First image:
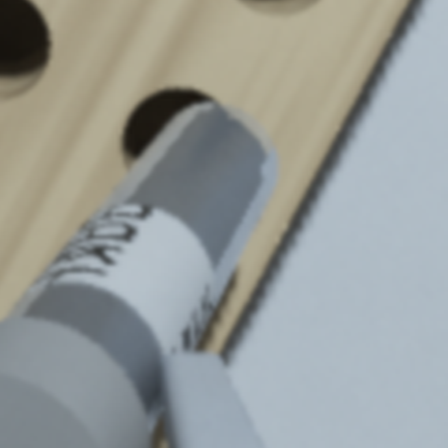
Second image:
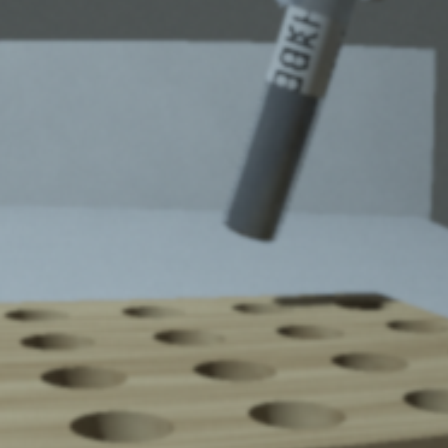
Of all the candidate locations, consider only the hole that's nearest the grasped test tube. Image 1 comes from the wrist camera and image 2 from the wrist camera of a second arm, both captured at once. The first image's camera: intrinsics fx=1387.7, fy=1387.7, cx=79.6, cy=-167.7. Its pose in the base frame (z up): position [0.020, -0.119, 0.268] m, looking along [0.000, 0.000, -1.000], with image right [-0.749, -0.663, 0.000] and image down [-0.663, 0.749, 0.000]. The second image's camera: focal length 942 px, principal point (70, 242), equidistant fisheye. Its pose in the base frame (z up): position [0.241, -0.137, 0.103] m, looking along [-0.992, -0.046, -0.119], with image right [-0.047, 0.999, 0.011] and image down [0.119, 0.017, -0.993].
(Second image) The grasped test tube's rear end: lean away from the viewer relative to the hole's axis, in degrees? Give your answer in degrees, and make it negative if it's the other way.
-8
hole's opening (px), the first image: (179, 144)
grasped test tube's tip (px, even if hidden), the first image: (218, 160)
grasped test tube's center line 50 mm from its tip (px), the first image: (120, 307)
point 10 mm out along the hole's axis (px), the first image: (184, 159)
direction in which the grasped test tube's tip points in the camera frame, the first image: [0.30, -0.08, 0.95]
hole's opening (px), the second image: (262, 308)
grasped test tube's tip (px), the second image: (249, 231)
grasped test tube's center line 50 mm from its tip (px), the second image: (303, 63)
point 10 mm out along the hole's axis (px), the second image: (264, 274)
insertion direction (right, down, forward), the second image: [-0.01, 0.99, 0.12]
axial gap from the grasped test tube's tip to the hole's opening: 22.0 mm
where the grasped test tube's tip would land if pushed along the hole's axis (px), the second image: (246, 307)
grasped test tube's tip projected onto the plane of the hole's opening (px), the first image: (204, 127)
